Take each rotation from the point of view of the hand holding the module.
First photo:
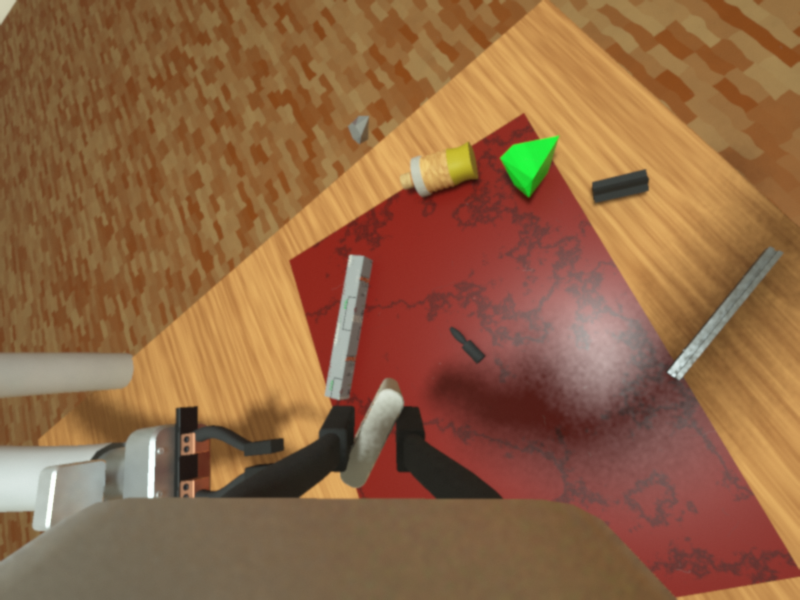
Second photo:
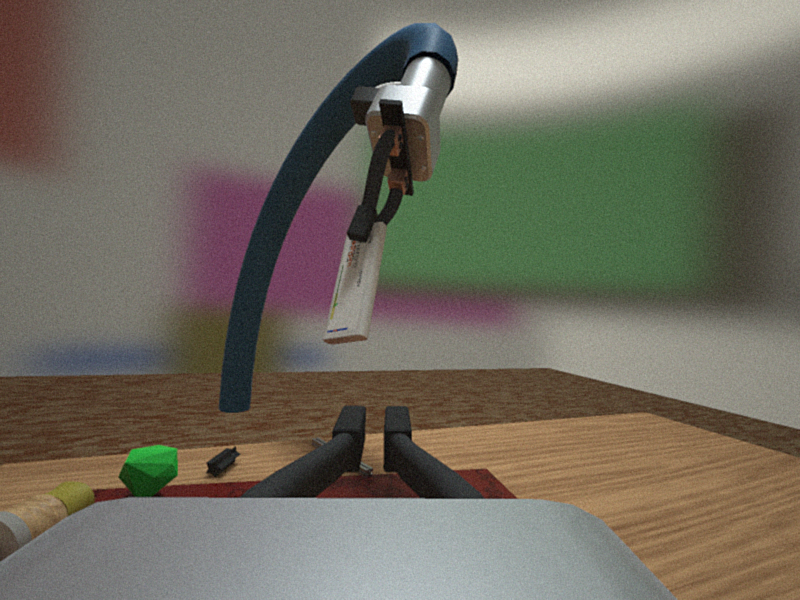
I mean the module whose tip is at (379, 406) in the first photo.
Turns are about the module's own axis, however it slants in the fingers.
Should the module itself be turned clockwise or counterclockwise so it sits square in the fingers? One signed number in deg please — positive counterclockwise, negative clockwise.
27
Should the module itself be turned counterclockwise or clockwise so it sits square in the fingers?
Counterclockwise
